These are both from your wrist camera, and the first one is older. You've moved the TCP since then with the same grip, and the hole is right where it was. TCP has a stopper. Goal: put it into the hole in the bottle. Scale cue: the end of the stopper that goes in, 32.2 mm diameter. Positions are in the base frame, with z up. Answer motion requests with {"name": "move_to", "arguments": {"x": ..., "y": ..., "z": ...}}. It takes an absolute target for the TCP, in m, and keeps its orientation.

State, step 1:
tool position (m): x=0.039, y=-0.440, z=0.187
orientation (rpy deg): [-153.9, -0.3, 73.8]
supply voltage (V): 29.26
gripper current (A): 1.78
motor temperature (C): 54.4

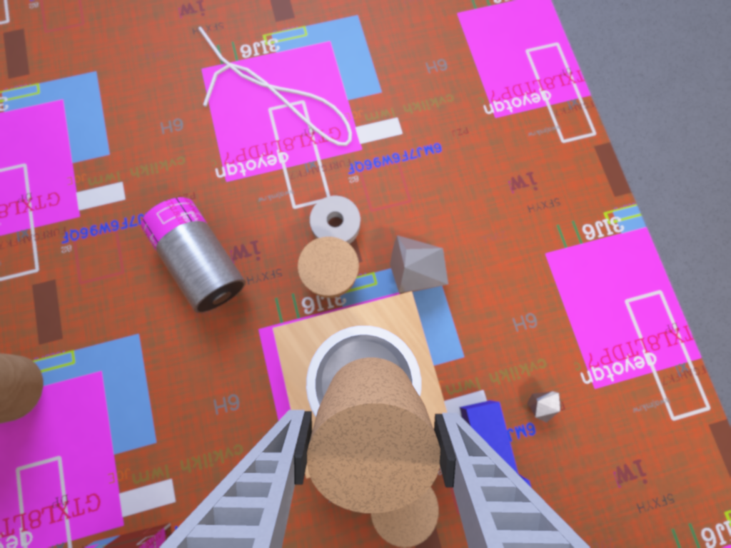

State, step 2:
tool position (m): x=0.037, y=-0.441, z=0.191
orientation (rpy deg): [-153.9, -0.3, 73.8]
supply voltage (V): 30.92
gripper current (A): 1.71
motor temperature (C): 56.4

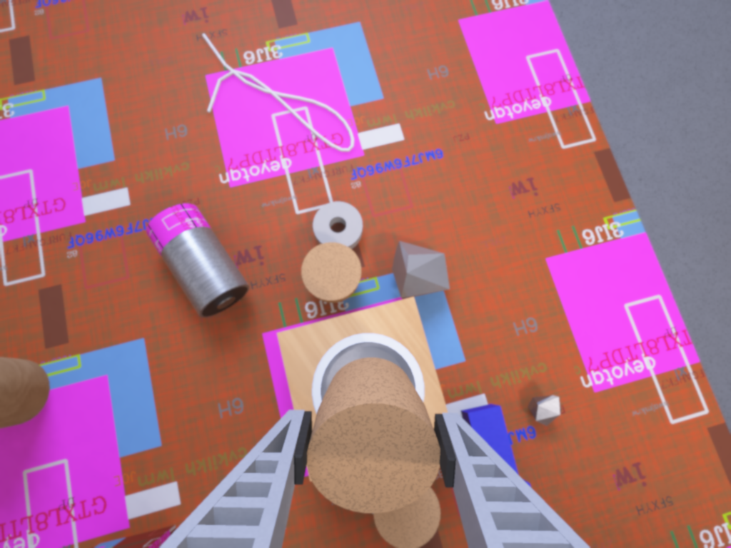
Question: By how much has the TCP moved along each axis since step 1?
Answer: x=-0.002, y=-0.001, z=0.004
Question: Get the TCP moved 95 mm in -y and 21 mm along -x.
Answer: {"name": "move_to", "arguments": {"x": 0.016, "y": -0.536, "z": 0.191}}
